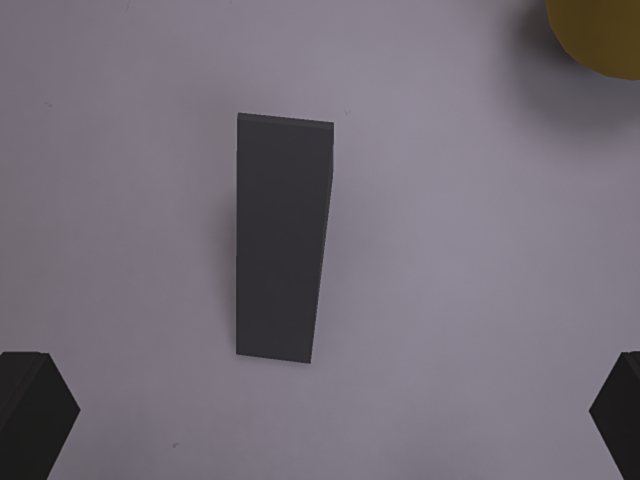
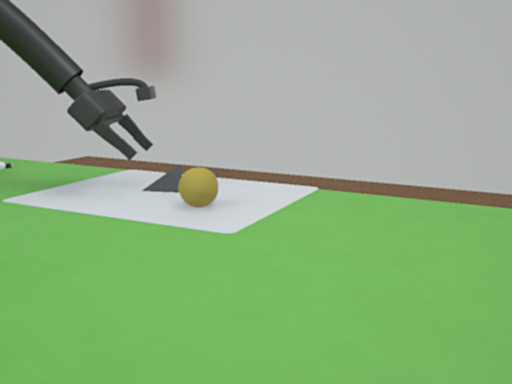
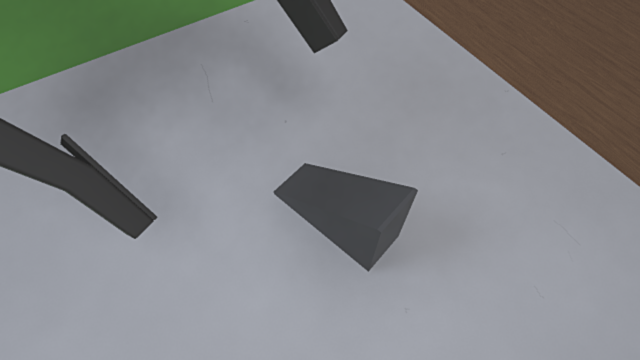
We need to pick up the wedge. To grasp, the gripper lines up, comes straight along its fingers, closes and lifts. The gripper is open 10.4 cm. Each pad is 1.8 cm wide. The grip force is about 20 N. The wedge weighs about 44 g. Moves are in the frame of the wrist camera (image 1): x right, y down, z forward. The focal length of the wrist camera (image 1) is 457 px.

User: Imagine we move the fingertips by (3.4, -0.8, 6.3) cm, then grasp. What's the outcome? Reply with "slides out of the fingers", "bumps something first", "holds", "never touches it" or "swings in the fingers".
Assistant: bumps something first

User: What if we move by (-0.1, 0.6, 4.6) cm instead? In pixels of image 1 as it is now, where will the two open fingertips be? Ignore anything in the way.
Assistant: (147, 353) and (500, 352)

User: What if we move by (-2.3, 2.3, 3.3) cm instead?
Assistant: (50, 427) and (437, 428)

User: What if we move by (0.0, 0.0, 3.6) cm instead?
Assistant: (139, 341) and (520, 340)

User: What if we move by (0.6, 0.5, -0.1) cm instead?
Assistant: (95, 407) and (637, 408)
